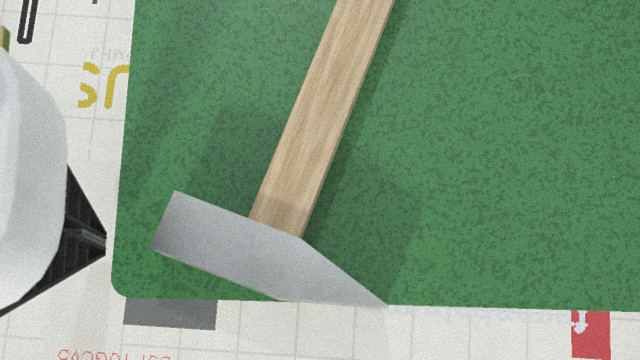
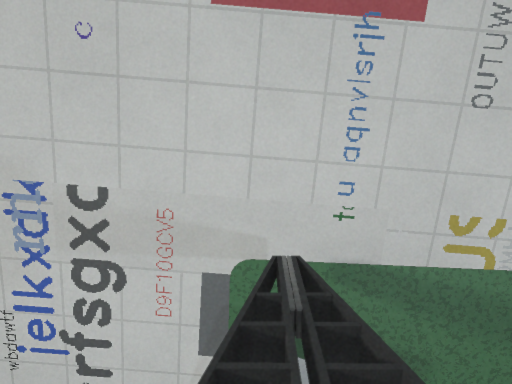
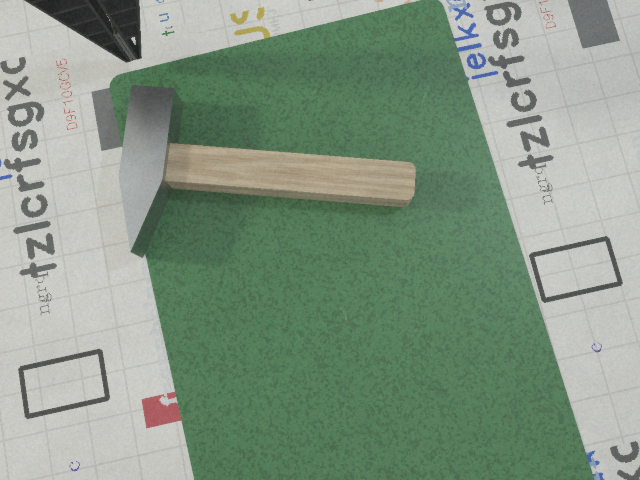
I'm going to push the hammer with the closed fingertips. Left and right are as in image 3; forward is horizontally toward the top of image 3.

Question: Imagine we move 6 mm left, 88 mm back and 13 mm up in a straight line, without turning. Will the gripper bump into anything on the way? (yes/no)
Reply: yes
